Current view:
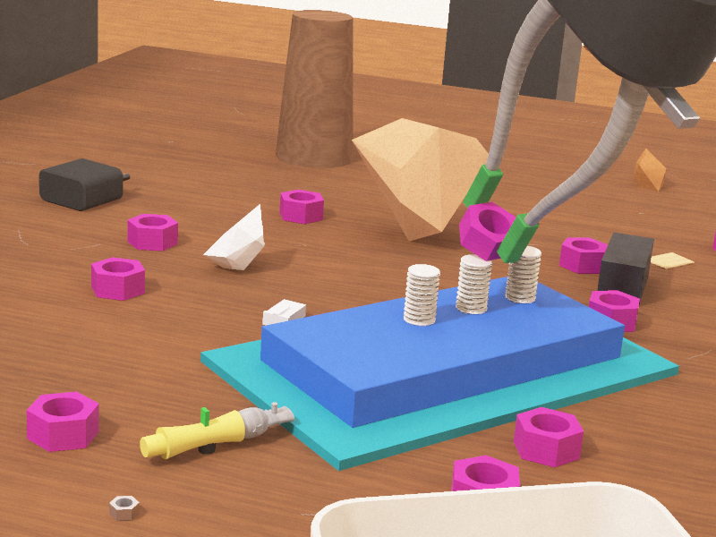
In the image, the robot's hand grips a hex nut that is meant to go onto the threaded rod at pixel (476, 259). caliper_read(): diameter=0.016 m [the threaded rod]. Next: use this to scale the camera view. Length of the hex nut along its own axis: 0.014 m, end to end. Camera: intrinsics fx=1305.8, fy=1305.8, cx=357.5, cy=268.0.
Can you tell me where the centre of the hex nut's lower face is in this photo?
[483, 240]
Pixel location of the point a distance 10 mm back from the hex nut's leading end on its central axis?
[491, 226]
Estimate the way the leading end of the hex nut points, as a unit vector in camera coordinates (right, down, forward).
[-0.32, 0.68, 0.66]
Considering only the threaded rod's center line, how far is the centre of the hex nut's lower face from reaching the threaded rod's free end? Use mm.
6.0 mm
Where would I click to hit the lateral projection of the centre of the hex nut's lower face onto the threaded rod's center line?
[477, 248]
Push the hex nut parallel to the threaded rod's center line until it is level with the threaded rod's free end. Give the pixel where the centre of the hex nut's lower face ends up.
[482, 252]
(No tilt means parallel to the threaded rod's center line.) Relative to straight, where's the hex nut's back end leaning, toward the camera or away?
It's leaning toward the camera.
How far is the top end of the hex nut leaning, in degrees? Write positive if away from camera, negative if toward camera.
-21°
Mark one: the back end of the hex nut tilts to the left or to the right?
right
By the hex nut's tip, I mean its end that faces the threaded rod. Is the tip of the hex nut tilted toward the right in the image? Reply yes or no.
no
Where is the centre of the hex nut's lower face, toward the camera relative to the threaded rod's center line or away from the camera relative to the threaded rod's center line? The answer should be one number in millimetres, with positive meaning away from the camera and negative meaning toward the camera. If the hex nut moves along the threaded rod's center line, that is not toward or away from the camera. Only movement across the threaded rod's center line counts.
11.9
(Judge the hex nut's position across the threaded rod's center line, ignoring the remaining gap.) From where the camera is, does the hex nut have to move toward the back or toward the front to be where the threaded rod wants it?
front
